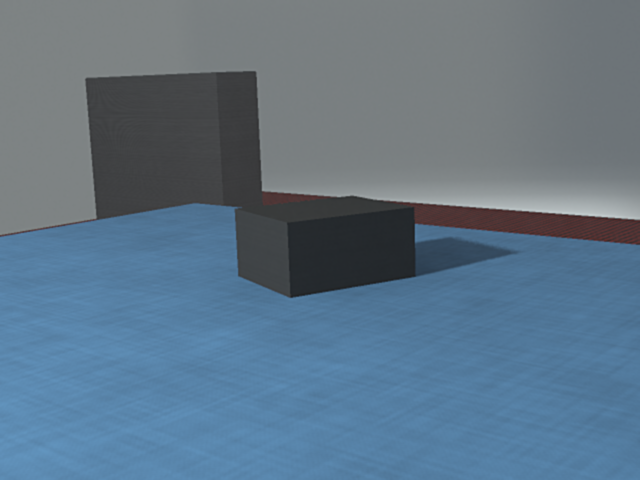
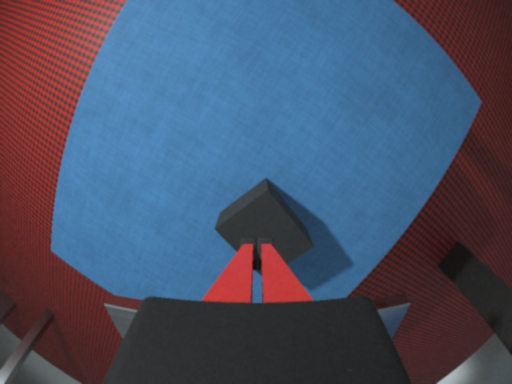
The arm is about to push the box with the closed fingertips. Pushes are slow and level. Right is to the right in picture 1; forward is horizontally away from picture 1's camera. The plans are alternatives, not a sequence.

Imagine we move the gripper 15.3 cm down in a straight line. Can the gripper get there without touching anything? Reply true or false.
true

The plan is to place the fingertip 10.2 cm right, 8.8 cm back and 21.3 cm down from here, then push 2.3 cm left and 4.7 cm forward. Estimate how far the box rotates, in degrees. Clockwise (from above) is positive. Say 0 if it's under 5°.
22

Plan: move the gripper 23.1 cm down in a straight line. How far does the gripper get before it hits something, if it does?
About 21.9 cm

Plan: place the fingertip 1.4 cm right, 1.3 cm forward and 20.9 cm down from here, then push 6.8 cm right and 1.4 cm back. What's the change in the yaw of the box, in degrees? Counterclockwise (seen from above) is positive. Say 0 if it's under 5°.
0

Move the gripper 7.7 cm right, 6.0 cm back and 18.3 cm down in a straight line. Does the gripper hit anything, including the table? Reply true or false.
true

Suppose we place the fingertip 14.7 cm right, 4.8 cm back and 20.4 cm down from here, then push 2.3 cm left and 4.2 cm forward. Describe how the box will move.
It slides, and turns counterclockwise by about 25° (seen from above).

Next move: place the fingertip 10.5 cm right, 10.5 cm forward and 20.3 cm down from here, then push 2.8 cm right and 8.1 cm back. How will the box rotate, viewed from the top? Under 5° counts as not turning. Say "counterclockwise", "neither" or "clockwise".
clockwise

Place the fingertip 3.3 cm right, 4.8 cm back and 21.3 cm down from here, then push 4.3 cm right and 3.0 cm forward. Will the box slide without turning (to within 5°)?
Yes

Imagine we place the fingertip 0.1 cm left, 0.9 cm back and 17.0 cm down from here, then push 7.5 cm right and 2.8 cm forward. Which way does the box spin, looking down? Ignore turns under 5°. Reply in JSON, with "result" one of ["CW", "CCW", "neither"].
{"result": "CW"}

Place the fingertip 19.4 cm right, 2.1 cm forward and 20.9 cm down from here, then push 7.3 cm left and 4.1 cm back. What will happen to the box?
It slides, and turns clockwise by about 30° (seen from above).

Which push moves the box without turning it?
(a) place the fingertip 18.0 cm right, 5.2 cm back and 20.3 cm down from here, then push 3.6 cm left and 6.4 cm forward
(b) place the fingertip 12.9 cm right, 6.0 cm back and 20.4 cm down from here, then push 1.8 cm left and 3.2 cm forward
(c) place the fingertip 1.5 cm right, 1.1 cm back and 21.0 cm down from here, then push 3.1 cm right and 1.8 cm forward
(b)

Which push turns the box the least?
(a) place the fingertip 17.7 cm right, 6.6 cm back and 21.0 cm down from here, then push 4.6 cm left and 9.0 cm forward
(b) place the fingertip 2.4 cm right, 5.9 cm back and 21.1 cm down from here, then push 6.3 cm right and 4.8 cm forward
(b)
